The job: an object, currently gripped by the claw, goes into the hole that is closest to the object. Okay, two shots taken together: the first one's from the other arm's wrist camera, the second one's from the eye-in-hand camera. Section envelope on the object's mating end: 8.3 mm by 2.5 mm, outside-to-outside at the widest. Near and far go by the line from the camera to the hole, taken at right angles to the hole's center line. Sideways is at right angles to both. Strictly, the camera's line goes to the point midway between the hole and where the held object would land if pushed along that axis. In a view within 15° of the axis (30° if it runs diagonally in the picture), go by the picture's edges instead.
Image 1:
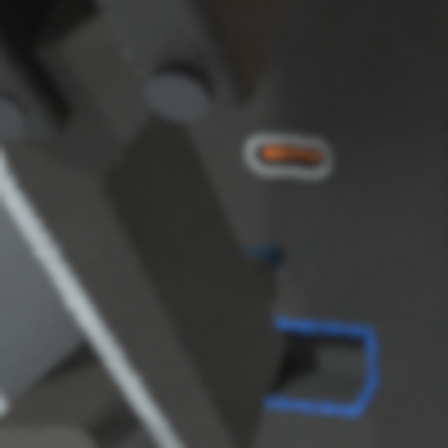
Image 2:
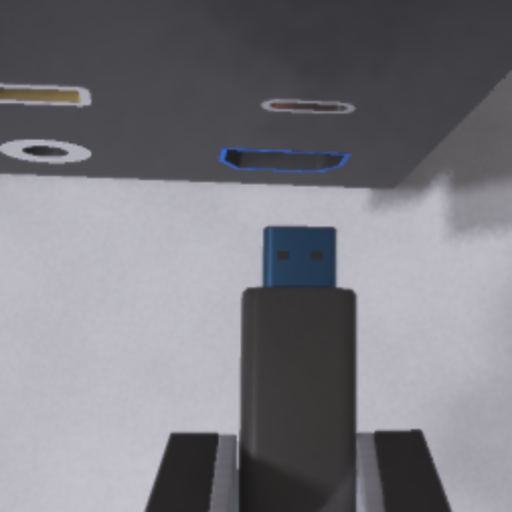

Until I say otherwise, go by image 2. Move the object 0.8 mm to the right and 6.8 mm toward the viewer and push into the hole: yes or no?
No. Twist the object 7 degrees clockwise, as seen from its back end. Then make that move, and guide it straight in.
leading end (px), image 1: (251, 256)
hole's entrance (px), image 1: (289, 156)
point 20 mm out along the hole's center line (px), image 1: (212, 222)
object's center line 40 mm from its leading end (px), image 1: (73, 420)
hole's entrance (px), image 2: (308, 106)
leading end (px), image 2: (300, 227)
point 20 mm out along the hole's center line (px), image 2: (306, 291)
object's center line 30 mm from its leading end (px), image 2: (297, 499)
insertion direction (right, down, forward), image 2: [0.01, -0.98, 0.22]
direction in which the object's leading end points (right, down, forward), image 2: [0.01, -0.98, 0.22]
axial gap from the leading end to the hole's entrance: 12.0 mm
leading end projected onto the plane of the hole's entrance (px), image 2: (301, 123)
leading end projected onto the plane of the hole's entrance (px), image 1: (295, 215)
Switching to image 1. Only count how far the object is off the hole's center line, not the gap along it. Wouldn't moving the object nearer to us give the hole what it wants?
Yes
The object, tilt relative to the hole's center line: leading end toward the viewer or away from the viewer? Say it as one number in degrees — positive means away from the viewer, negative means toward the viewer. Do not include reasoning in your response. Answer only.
0
